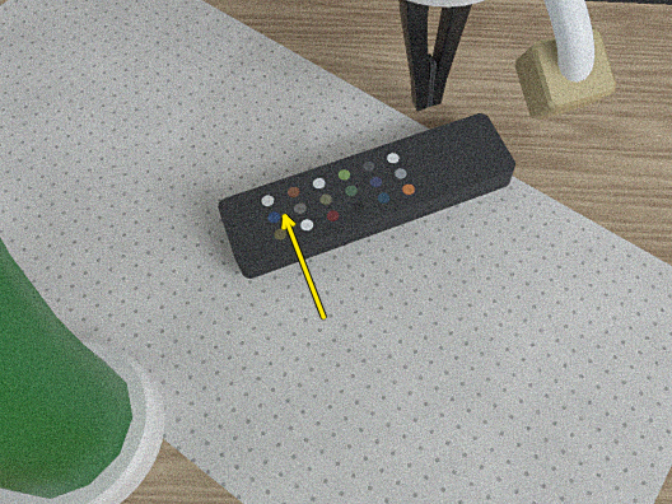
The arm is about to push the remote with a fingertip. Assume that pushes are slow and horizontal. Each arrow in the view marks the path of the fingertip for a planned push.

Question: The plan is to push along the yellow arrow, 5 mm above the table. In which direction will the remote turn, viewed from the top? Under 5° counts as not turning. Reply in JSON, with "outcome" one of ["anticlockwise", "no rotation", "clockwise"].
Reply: {"outcome": "clockwise"}
